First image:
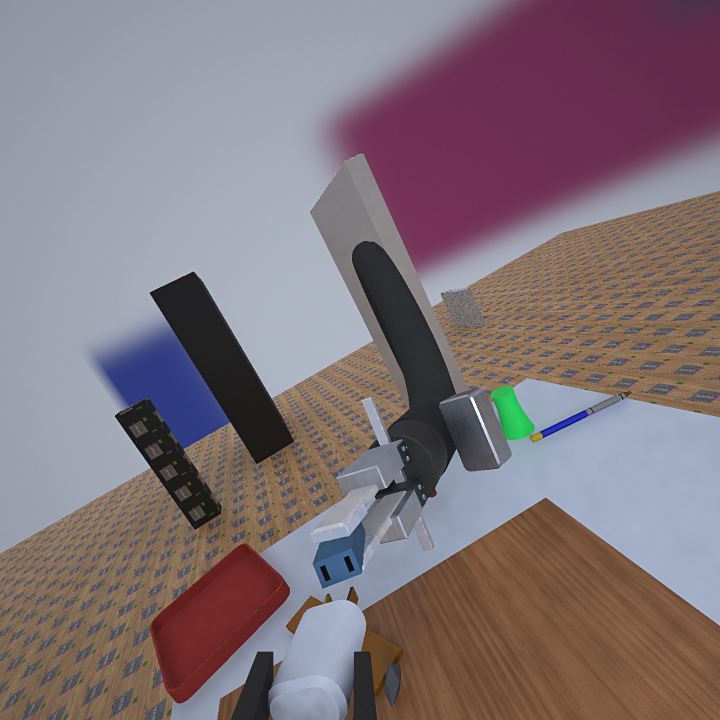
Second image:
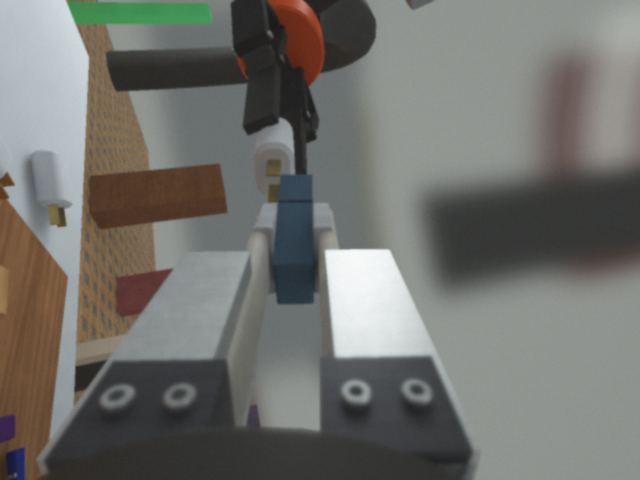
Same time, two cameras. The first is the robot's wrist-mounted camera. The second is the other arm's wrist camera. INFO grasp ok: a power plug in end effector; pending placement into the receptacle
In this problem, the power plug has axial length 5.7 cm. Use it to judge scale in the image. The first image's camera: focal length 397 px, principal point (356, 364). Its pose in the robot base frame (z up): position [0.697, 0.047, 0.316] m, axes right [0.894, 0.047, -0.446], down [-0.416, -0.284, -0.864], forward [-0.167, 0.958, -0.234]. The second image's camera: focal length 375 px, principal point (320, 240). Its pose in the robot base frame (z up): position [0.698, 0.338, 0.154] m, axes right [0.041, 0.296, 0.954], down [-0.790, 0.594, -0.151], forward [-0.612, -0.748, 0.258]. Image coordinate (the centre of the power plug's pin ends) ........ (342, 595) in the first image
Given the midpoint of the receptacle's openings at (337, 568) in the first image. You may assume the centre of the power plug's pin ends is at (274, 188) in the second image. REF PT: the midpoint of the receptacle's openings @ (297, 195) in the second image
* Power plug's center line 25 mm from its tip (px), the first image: (328, 636)
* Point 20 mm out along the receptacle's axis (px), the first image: (332, 591)
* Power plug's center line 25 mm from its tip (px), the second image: (275, 165)
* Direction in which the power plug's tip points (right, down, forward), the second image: [0.08, 0.57, -0.82]
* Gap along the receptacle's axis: 5.7 mm
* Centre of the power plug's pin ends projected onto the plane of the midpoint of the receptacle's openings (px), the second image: (273, 196)
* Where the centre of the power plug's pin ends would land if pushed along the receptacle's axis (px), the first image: (343, 588)
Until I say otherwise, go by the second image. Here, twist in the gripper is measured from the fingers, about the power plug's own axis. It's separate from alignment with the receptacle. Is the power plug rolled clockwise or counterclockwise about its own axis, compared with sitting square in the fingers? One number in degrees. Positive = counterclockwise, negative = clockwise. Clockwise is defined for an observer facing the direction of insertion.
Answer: +24
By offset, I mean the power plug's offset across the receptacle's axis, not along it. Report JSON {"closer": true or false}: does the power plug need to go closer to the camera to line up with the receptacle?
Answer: {"closer": true}
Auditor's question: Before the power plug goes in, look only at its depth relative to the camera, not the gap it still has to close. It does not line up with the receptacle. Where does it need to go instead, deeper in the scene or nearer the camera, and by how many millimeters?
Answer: Nearer the camera, 1.9 mm
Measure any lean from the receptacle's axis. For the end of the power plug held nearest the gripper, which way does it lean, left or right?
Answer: left
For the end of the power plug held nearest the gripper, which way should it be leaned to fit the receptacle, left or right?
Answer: right
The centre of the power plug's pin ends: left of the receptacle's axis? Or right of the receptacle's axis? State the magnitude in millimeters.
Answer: 10.1 mm left
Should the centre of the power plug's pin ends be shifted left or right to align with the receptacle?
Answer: Right
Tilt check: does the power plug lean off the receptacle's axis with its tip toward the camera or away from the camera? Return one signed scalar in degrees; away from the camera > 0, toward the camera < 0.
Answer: -10
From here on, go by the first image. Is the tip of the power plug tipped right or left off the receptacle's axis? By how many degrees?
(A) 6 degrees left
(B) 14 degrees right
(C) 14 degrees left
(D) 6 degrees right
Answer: D
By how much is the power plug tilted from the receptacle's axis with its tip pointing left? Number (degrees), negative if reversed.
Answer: -6
